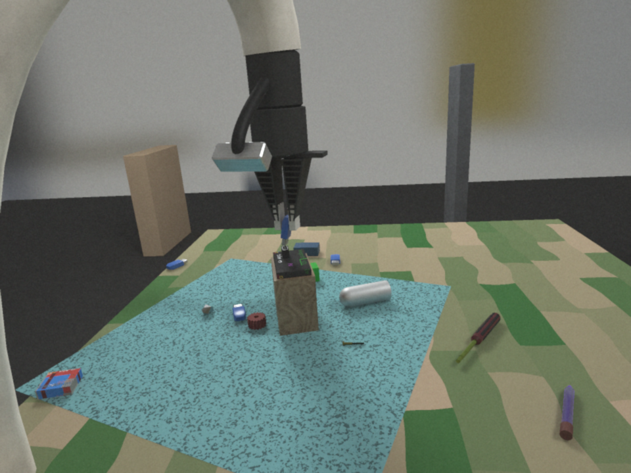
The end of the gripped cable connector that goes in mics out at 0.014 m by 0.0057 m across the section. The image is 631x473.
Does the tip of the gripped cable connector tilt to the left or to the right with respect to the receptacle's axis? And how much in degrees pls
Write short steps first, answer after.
Tip at (284, 243)
30 mm back along its center line: (287, 223)
If it were straight, that would be at (282, 223)
The difference has a component of 4.1 px to the right
At about 0.74 px/mm, that's 4.1 / 0.74 = 5.5 mm
Its rear end leans asin(5.5 / 30) = 11° that way, so its tip points to the left
=> Left, 11 degrees
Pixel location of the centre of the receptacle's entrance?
(284, 247)
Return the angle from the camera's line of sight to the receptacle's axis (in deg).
70 degrees
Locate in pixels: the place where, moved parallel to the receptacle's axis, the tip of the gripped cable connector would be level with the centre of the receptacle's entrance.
(285, 248)
